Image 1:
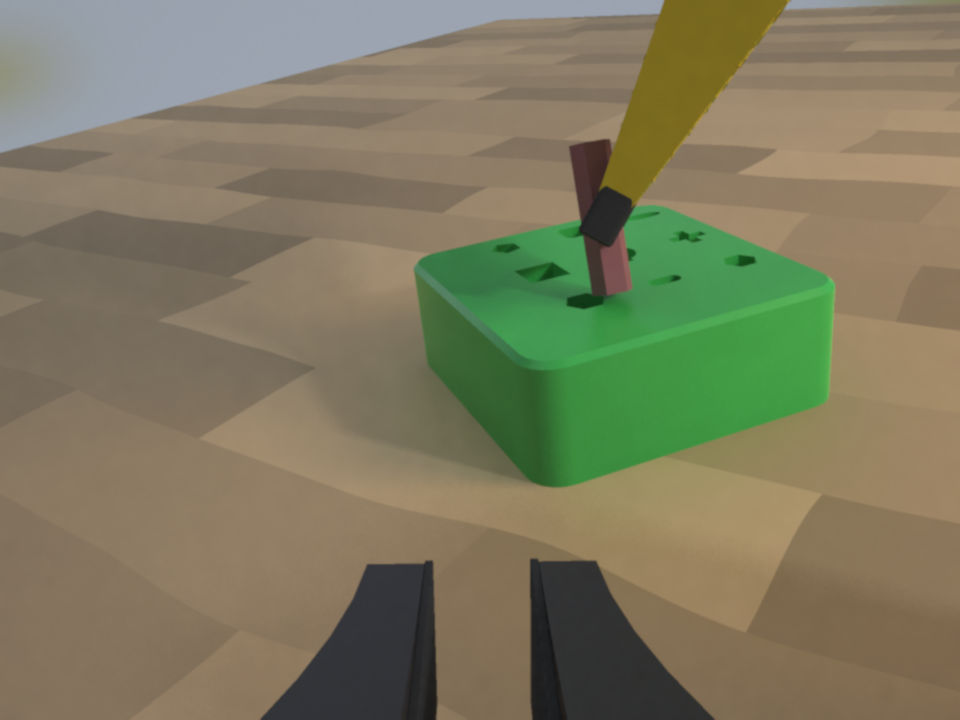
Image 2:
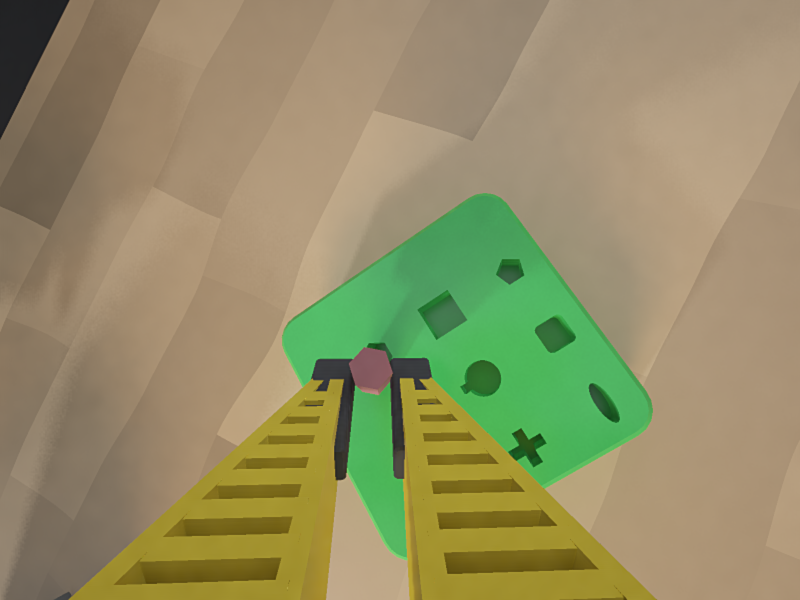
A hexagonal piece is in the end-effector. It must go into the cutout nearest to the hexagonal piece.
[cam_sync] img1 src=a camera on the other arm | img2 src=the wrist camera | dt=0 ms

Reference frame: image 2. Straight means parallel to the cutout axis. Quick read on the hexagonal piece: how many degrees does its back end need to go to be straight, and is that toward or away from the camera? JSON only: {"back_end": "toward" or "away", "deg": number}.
{"back_end": "away", "deg": 16}
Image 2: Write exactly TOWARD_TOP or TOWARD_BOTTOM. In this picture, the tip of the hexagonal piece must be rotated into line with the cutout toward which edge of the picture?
TOWARD_TOP
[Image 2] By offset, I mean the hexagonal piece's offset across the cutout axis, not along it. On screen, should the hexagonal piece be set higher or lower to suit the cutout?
higher
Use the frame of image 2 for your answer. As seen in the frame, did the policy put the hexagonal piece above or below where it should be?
Below
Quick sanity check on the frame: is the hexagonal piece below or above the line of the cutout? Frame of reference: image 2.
Below
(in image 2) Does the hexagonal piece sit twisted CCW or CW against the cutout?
It sits twisted 12° CW.
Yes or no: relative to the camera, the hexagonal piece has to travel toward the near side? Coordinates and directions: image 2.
Yes
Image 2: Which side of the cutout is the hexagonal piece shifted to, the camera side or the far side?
The far side, 1 mm.
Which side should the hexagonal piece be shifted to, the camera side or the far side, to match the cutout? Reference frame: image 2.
The camera side, 1 mm.
